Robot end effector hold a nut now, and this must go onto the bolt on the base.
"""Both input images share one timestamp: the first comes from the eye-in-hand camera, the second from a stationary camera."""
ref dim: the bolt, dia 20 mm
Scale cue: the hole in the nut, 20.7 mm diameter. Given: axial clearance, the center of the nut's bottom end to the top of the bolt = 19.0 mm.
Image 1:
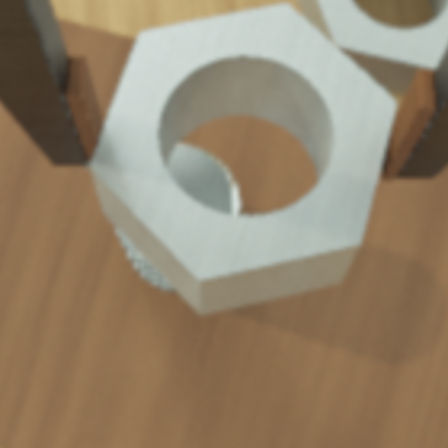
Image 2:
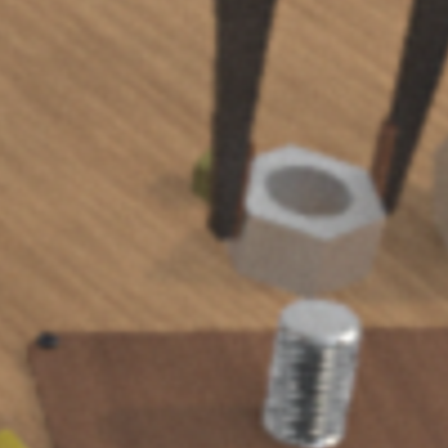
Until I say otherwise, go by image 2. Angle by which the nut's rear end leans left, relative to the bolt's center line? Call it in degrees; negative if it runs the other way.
-4
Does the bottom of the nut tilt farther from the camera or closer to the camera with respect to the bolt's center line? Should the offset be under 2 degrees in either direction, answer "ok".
farther
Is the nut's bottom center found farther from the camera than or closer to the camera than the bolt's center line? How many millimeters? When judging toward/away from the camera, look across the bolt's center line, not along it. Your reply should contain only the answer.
4 mm closer
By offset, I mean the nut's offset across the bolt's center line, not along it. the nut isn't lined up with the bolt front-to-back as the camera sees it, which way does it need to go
back, away from the camera
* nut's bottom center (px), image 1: (241, 185)
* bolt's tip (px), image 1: (175, 203)
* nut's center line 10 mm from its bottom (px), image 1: (244, 156)
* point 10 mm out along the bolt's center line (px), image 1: (172, 188)
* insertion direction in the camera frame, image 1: [0.01, 0.19, 0.98]
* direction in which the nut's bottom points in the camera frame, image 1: [0.00, 0.32, 0.95]
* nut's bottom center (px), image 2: (293, 251)
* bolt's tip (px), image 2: (320, 319)
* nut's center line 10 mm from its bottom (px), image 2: (302, 216)
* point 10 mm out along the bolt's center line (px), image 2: (326, 282)
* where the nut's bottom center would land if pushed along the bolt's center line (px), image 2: (283, 322)
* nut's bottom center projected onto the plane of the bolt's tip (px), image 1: (237, 214)
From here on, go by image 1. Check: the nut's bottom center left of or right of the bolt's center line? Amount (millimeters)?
9 mm right
